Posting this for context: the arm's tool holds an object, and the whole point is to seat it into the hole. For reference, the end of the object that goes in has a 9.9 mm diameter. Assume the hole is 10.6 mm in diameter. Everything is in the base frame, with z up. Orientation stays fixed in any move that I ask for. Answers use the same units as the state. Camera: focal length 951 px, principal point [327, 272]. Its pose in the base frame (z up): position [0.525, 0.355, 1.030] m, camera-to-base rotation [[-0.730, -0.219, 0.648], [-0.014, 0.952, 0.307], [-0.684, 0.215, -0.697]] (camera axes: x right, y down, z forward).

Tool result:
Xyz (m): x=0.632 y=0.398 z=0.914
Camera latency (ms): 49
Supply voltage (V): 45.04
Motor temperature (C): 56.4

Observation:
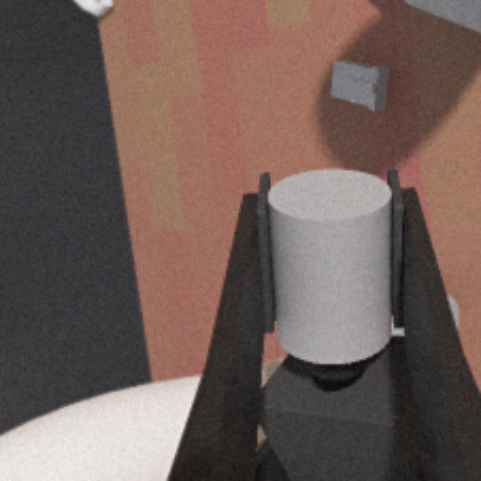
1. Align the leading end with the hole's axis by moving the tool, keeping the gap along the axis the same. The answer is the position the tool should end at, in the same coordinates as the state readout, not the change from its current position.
x=0.632 y=0.398 z=0.914
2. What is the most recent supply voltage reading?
45.04 V
